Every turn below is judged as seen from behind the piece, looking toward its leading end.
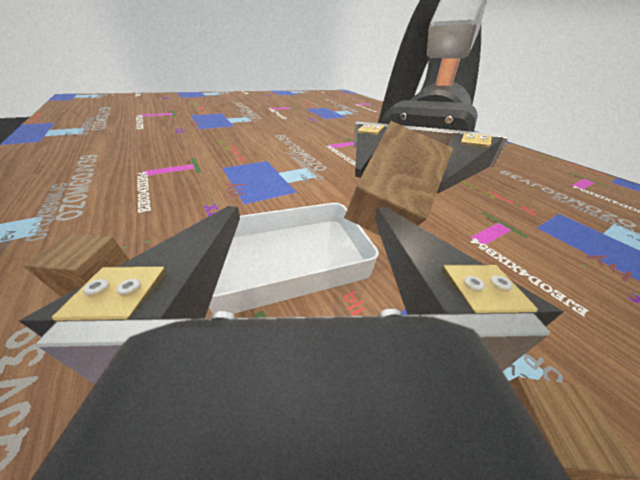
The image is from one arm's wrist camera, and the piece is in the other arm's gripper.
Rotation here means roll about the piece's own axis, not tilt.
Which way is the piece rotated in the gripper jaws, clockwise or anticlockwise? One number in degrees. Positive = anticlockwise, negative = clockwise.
20
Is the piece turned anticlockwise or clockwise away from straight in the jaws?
anticlockwise
